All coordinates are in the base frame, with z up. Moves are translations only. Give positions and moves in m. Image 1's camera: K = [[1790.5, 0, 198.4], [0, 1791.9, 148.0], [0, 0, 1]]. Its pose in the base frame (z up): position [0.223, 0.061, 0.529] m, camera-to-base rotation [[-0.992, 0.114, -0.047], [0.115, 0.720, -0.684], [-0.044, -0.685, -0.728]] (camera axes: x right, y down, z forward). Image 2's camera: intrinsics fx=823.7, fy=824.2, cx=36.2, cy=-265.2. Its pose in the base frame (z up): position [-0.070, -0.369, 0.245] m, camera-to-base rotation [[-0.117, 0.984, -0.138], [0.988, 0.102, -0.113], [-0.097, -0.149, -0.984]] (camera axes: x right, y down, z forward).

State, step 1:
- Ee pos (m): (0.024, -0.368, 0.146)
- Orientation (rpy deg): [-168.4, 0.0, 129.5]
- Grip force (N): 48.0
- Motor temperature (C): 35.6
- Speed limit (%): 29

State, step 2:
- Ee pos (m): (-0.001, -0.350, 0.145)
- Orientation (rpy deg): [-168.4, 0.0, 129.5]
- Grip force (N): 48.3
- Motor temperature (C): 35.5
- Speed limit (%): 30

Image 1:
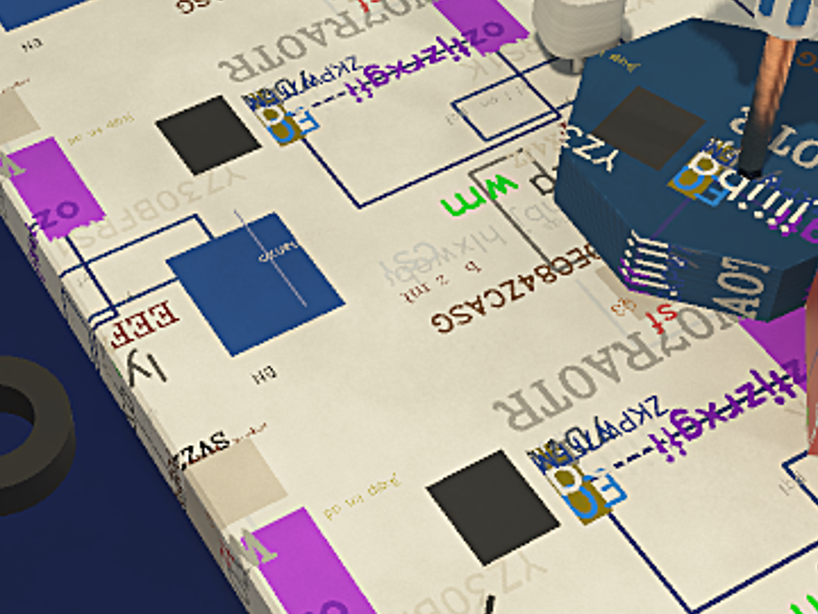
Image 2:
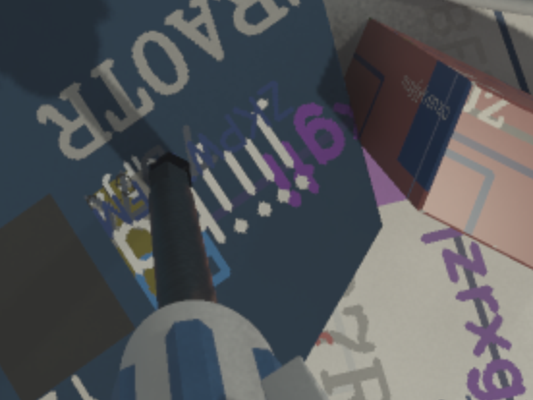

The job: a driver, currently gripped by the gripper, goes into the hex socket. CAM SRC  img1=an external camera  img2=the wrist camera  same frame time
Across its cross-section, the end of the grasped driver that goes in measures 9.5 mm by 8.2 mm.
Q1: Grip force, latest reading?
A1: 48.3 N
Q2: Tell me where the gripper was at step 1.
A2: (0.024, -0.368, 0.146)
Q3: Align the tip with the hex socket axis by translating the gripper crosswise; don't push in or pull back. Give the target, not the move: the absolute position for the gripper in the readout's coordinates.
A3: (-0.002, -0.349, 0.145)
